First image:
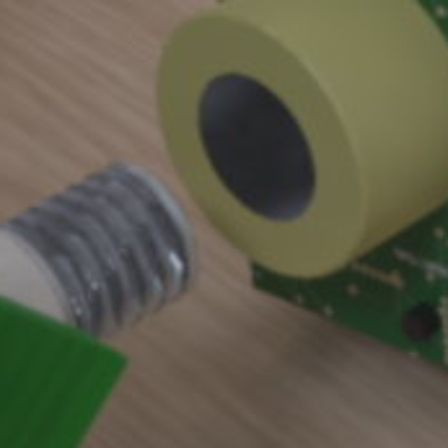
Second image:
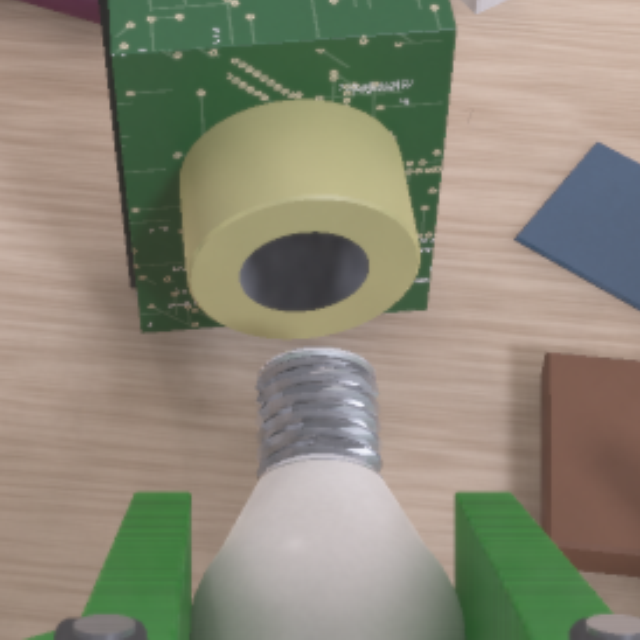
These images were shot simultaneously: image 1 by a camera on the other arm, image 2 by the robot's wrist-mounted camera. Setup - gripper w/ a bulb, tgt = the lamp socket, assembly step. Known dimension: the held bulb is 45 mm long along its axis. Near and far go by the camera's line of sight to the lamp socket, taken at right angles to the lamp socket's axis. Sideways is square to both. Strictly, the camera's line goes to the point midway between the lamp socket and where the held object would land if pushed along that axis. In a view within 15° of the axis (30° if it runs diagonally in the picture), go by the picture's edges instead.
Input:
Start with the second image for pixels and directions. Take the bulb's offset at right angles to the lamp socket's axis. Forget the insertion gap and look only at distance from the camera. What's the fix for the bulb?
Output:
Move it toward the camera.

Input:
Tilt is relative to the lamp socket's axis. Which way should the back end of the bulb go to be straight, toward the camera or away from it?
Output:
Toward the camera, by 3°.

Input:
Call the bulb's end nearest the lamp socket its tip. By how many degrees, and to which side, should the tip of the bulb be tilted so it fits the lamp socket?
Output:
5° to the left

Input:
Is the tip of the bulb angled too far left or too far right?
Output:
Too far right
